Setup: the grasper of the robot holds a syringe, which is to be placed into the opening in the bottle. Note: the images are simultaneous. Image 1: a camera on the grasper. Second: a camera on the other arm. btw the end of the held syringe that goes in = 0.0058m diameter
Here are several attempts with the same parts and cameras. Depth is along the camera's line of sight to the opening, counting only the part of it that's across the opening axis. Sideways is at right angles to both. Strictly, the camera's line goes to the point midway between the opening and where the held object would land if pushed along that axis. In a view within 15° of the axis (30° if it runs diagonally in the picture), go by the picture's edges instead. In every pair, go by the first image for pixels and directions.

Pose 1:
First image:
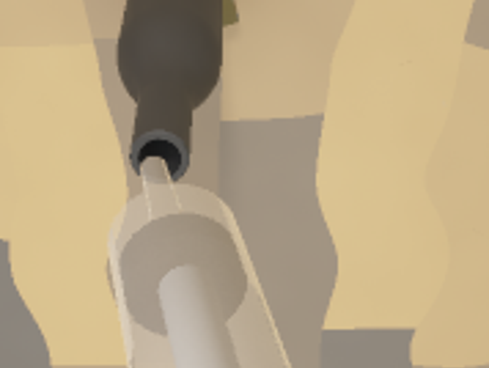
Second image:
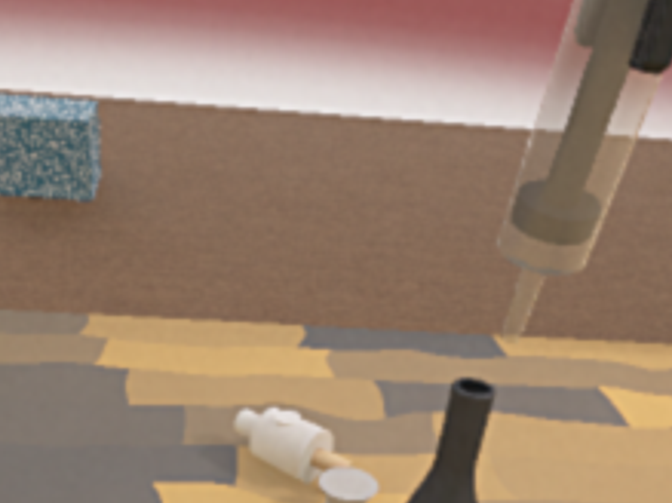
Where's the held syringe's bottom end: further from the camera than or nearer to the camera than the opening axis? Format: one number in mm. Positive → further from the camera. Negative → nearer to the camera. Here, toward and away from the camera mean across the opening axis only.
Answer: -6.0
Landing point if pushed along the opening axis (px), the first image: (157, 130)

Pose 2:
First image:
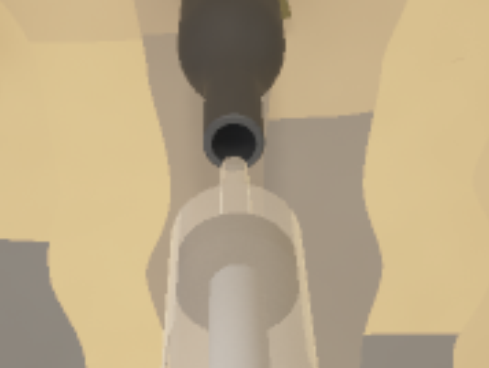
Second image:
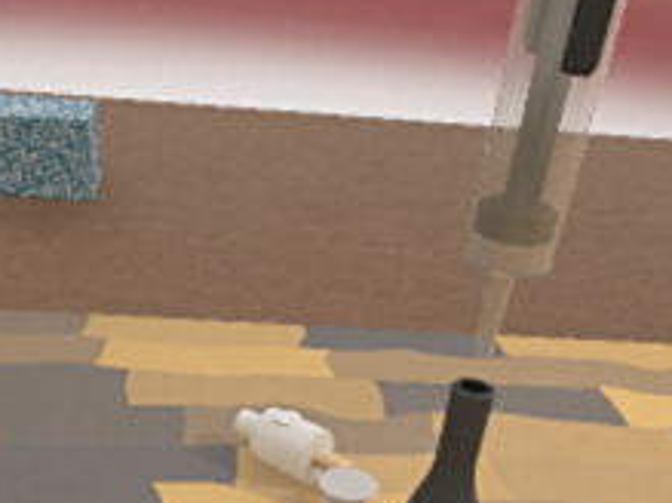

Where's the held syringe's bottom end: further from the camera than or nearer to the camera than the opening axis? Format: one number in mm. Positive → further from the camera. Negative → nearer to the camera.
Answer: 0.0
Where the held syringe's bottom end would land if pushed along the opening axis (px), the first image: (233, 144)

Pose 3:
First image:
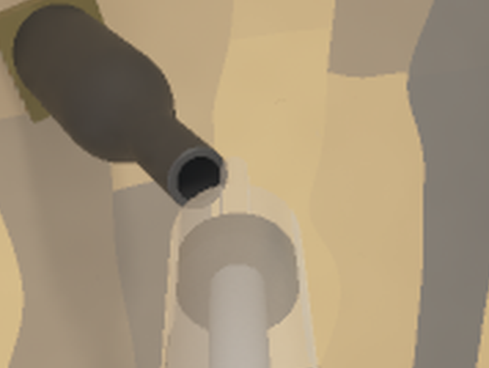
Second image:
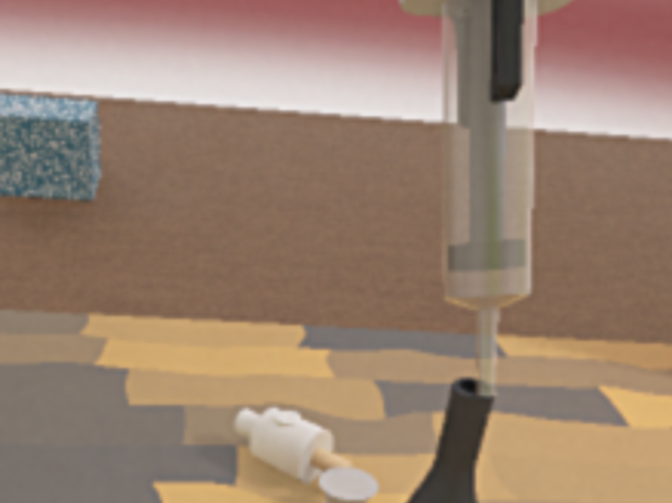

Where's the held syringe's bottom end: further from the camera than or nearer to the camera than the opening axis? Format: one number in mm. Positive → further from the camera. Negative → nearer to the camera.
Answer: +3.6
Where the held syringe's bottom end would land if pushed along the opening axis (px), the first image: (231, 165)

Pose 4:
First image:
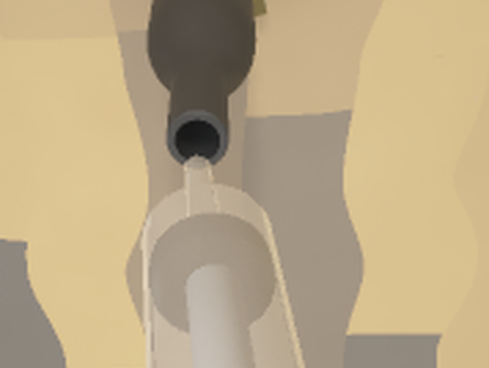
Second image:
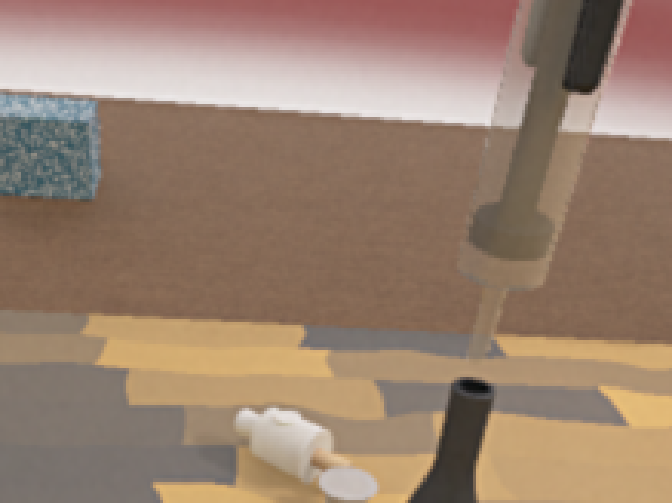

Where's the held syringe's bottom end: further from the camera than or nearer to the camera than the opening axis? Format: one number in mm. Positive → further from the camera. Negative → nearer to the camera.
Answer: +1.3
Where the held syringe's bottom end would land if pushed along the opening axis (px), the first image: (198, 147)

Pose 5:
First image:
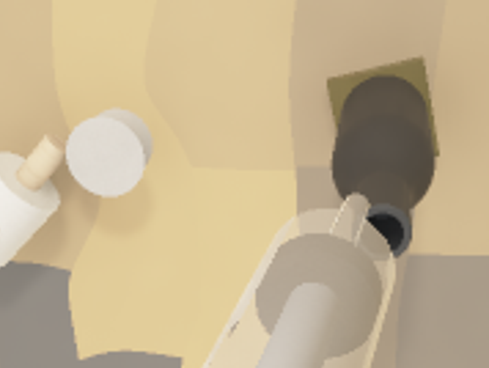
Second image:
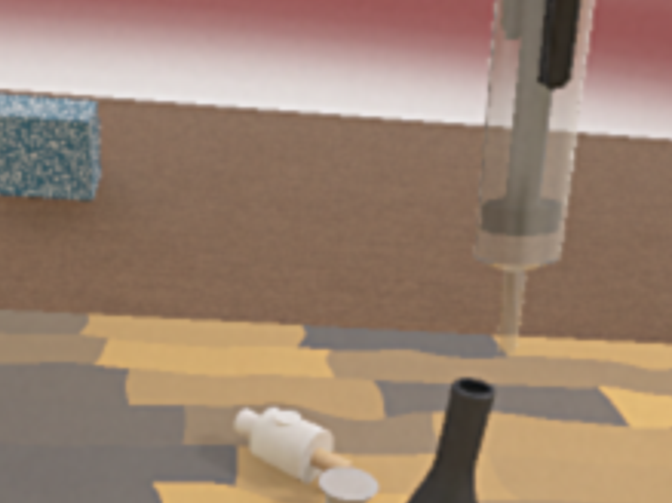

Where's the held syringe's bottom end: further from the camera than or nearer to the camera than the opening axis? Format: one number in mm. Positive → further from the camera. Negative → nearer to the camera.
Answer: -8.4
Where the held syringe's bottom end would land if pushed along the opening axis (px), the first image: (357, 192)
